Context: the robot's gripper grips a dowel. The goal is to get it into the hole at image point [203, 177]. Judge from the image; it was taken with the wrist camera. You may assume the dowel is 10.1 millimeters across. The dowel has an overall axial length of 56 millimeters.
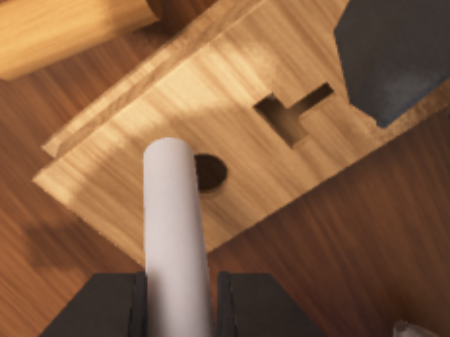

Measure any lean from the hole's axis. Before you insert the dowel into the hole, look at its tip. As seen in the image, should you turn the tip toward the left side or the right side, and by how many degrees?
The right side, 3 degrees
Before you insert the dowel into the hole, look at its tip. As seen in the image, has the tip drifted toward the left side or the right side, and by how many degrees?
The left side, 3 degrees
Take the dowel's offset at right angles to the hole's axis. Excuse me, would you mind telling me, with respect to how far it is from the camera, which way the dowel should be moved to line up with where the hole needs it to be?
Farther from the camera
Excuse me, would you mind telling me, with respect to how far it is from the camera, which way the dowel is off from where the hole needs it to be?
Too near the camera
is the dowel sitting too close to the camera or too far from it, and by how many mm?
too close to the camera, 7.0 mm
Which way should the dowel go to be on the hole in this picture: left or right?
right
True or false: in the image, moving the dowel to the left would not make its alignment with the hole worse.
False
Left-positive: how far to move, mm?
-7.0 mm
